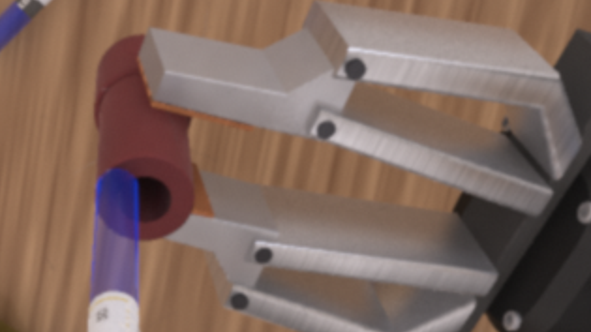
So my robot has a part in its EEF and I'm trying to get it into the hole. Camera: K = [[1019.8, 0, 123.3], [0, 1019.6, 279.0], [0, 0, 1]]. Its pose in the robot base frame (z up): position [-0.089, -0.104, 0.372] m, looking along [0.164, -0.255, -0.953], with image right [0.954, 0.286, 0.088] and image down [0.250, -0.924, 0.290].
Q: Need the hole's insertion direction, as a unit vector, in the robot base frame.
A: [0.00, 0.32, -0.95]
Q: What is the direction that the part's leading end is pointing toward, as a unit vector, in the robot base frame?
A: [0.00, 0.32, -0.95]
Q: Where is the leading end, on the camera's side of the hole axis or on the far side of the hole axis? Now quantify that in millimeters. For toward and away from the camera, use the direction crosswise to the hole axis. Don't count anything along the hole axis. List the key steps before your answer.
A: Leading end at [117, 185], hole at [144, 199]
Gap along the axis ≈ 0.2 mm
Pushed straight in, it lands at [117, 184]
Its miss has a component of 14.9 px towards the camera
Scale that way ≈ 4.2 px/mm
Offset = 14.9 / 4.2 = 3.5 mm
Answer: Camera's side, 3.5 mm
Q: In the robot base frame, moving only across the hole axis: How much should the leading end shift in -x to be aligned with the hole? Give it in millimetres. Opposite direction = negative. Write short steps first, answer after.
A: Move right ≈ 5.7 mm, along [0.95, 0.28, 0.10]
Move away from the camera ≈ 3.6 mm, along [0.30, -0.90, -0.30]
x: 5.7 × 0.95 + 3.6 × 0.3 = 6.5 mm
Answer: -6.5
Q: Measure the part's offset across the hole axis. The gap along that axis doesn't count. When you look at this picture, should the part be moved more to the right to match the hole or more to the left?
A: right
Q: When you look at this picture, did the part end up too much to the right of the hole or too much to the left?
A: left
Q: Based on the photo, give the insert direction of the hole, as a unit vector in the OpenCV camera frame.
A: [0.01, -0.57, 0.82]
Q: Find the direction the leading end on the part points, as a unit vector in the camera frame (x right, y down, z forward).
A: [0.01, -0.57, 0.82]
